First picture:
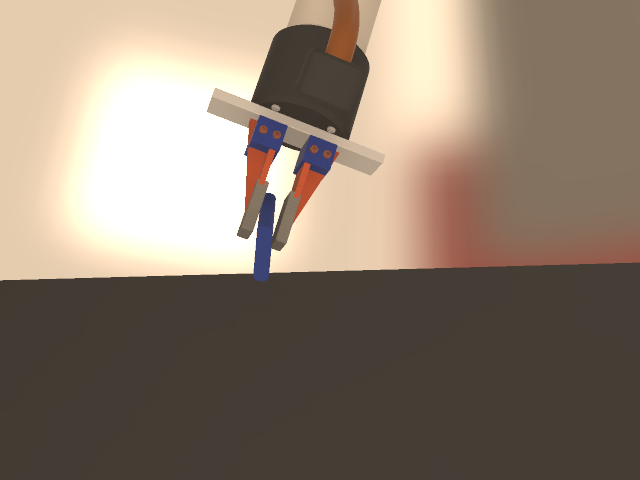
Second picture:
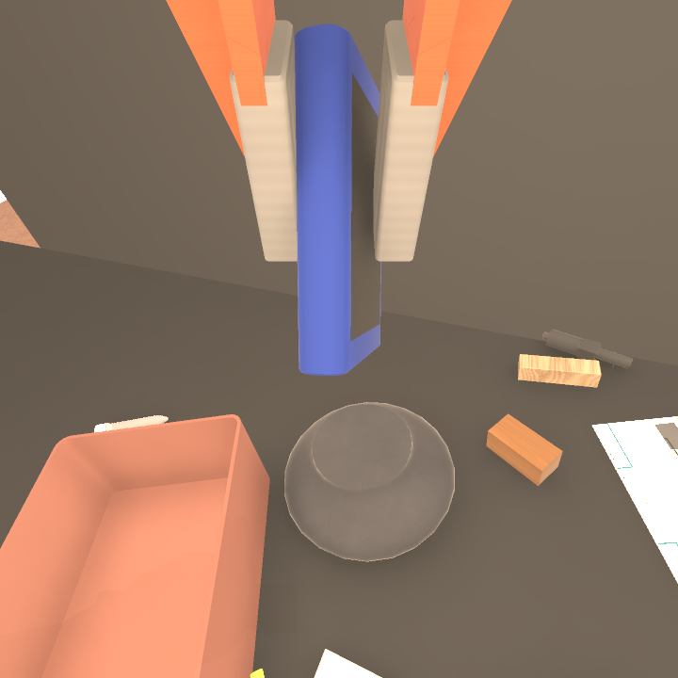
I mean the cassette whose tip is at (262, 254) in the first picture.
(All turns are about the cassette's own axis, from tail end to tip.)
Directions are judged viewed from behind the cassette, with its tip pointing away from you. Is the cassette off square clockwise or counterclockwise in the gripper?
Clockwise
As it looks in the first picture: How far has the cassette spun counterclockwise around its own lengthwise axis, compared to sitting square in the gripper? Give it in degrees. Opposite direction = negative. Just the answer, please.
16
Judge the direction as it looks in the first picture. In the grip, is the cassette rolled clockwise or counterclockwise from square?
Counterclockwise
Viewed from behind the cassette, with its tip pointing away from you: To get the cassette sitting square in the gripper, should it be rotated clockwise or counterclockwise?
Counterclockwise
